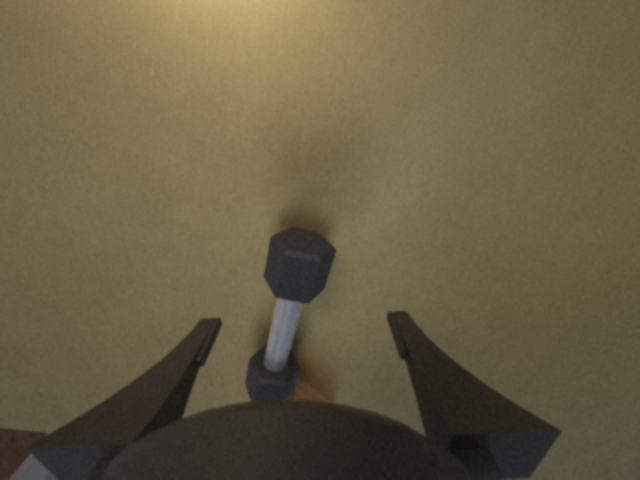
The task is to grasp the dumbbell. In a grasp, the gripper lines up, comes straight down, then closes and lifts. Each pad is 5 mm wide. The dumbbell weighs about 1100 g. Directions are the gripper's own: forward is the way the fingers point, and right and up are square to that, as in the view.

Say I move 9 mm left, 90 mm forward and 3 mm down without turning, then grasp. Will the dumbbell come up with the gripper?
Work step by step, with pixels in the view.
Open fingertips: [248, 240] and [346, 236]
Their height above the table: 28 mm
Way in: clear.
The fingers overlap it by 18 mm from their tips.
They meet a corner or a slope.
That's too steep for friction to hold.
Answer: No.
